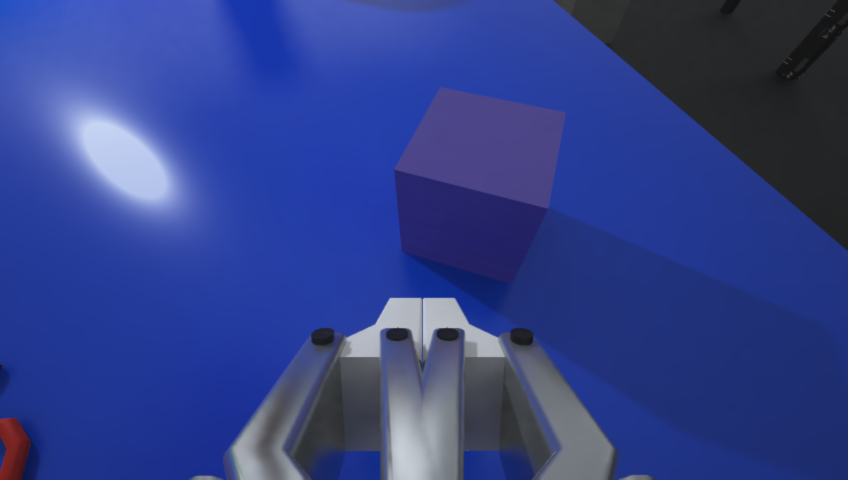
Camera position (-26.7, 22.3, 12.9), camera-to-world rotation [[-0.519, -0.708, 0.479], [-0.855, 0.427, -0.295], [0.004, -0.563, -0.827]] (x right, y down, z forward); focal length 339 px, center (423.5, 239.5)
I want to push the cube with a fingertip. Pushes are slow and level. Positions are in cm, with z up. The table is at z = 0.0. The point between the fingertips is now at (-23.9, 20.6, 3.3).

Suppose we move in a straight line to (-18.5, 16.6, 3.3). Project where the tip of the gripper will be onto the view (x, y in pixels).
(437, 170)

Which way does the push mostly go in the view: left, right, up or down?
up

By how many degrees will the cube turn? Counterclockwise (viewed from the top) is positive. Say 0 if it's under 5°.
-27

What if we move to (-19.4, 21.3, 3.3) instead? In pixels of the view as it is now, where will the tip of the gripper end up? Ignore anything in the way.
(338, 234)

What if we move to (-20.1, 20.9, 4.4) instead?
(349, 226)

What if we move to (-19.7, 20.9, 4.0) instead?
(346, 224)

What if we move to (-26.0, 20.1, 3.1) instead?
(478, 395)

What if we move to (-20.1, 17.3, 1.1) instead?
(442, 237)

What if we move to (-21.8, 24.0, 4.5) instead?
(268, 318)

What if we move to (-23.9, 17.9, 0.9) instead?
(484, 318)
